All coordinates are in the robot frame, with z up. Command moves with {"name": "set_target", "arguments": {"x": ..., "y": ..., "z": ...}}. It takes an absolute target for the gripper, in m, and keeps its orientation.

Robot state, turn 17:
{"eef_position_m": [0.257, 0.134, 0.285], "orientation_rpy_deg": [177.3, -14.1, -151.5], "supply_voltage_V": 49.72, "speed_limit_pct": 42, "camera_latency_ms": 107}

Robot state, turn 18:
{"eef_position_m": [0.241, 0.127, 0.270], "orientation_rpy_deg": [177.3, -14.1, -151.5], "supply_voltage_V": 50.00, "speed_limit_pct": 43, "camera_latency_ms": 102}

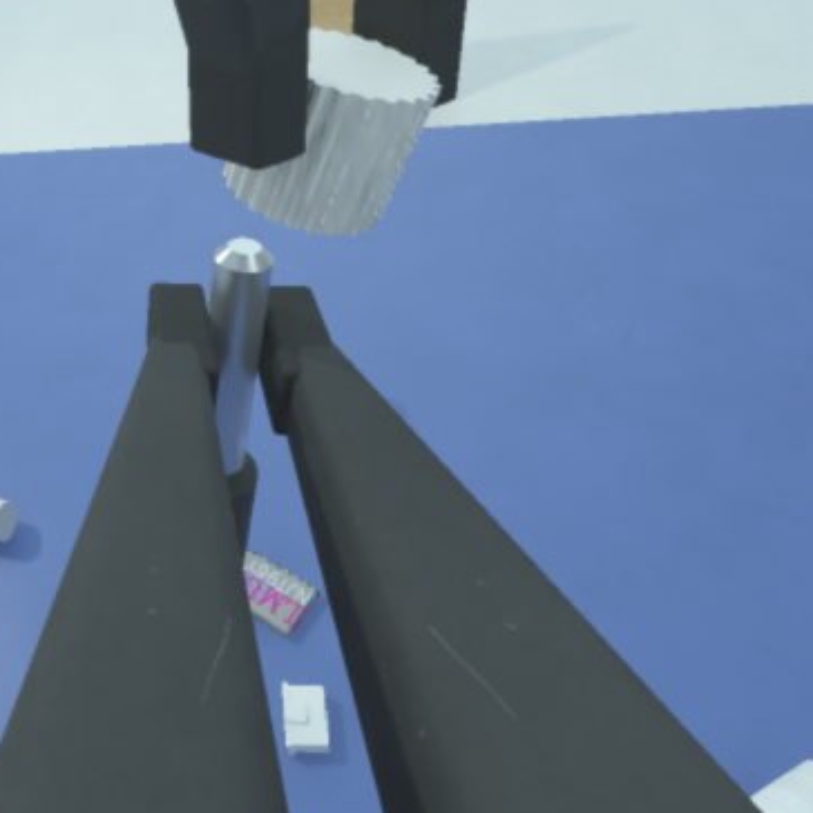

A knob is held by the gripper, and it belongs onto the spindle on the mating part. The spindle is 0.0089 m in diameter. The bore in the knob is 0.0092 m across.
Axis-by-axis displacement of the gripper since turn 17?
[-0.016, -0.007, -0.015]

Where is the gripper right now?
[0.241, 0.127, 0.270]
